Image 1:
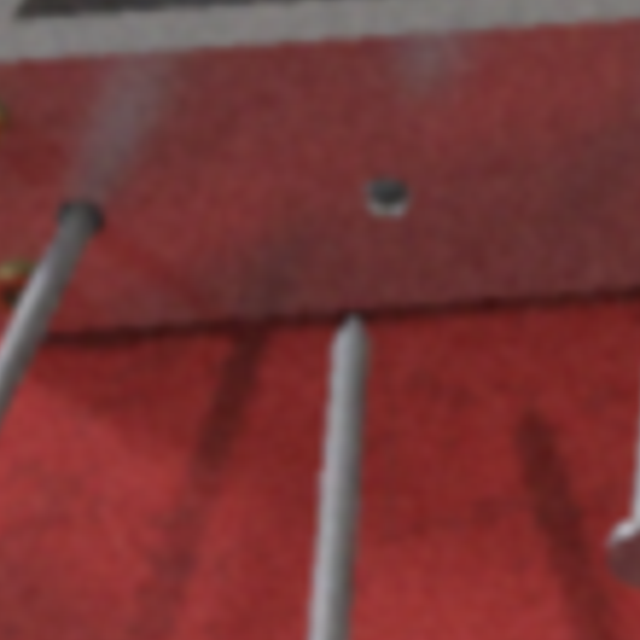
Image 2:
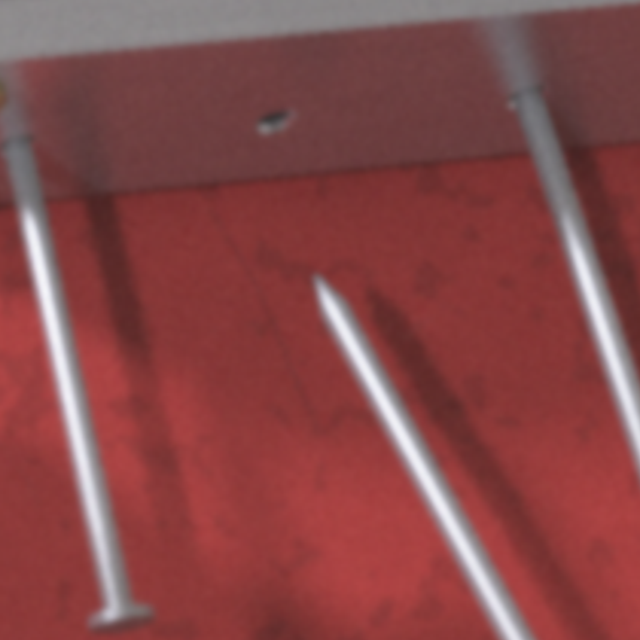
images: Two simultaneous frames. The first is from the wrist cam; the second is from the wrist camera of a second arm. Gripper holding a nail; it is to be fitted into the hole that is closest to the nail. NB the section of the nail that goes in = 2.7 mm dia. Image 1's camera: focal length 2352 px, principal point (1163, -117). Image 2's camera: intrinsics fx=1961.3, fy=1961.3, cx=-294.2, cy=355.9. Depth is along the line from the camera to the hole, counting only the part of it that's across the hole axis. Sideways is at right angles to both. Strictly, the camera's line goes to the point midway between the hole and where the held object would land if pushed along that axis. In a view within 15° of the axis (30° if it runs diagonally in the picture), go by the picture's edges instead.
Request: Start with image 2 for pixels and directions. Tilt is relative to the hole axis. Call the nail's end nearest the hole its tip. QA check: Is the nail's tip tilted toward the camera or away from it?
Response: The tip is tilted 3.7° away from the camera.
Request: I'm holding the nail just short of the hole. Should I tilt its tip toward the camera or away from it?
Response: Toward the camera.
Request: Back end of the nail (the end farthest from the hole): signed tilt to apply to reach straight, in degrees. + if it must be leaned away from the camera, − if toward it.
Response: 3.7°
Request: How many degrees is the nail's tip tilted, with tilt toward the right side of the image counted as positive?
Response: -11.7°
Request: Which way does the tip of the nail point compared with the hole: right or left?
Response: Left
